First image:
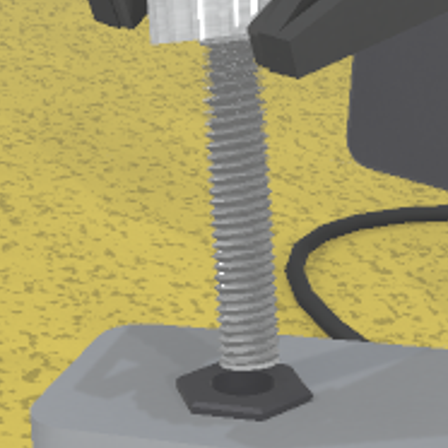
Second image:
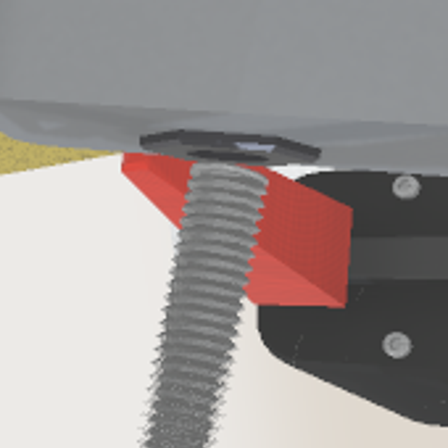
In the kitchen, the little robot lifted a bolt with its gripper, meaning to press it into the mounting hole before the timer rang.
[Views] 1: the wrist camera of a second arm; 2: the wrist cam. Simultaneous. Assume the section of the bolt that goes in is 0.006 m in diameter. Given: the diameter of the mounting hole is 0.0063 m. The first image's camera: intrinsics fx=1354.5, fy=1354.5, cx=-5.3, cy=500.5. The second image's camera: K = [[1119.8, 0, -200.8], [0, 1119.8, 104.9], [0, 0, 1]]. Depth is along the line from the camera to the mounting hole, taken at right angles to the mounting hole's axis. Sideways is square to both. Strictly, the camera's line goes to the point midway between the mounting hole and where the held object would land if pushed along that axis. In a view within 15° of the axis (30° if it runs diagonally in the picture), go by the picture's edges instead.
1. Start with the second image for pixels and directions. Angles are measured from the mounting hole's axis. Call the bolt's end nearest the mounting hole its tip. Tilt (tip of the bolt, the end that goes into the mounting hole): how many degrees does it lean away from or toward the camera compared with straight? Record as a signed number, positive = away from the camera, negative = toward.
7°

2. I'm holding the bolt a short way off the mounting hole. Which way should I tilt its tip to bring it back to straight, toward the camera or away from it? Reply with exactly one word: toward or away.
toward

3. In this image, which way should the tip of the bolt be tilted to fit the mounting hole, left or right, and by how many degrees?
Left, 6 degrees

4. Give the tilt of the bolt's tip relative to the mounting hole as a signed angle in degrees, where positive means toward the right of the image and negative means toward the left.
+6°

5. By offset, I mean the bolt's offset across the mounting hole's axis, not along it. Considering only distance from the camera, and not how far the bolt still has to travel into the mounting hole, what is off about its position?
It is too close to the camera
